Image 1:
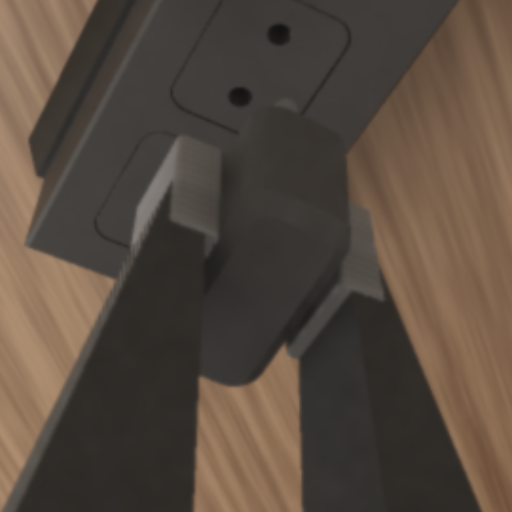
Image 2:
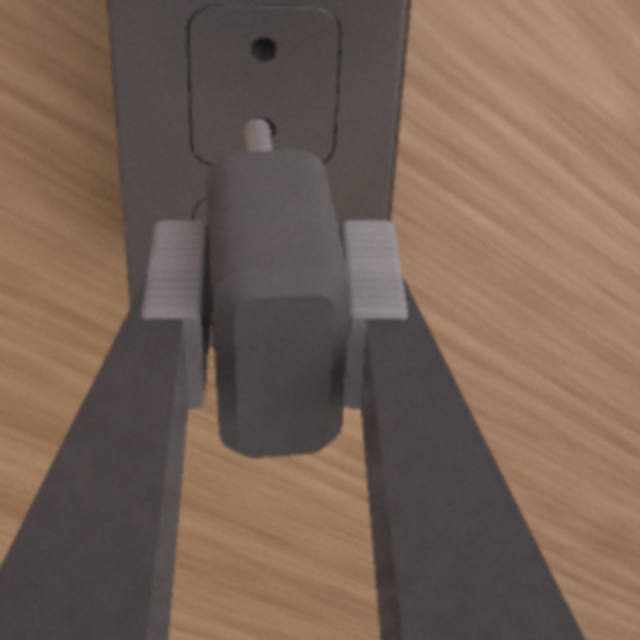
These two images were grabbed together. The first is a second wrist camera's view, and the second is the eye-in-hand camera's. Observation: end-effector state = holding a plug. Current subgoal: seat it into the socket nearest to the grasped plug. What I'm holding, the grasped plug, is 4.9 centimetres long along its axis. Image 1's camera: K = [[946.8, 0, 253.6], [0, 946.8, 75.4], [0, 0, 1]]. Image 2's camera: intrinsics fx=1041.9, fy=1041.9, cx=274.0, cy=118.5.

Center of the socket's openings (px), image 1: (259,66)
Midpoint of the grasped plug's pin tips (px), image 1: (263,143)
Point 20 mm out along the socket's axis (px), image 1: (259,116)
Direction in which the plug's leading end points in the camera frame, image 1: [0.06, -0.45, 0.89]
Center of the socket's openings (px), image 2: (263,90)
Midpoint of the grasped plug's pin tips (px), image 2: (256,169)
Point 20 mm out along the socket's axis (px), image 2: (262,143)
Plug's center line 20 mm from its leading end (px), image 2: (266,243)
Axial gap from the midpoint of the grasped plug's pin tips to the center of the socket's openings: 28.7 mm
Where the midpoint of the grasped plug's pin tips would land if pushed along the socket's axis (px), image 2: (258,90)
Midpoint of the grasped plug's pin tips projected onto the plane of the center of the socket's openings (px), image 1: (263,68)

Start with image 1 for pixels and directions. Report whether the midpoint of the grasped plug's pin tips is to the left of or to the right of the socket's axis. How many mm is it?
Right, 0.8 mm

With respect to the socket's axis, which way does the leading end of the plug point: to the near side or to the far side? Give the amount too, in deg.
Far side, 5°

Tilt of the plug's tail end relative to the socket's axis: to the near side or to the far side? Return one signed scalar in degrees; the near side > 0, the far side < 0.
5

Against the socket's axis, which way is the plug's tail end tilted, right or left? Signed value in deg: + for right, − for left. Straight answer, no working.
-3

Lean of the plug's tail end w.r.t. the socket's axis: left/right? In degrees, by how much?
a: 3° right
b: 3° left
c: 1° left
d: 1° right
b

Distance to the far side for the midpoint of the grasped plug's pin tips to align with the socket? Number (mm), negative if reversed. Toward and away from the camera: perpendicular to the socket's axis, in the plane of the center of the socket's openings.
-0.5

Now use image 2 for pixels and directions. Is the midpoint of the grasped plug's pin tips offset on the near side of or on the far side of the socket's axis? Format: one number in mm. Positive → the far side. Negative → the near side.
0.0

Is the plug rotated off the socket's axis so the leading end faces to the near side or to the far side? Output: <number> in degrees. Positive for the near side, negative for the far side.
3

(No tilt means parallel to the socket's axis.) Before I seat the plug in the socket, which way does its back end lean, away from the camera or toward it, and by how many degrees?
Away from the camera, by 3 degrees.
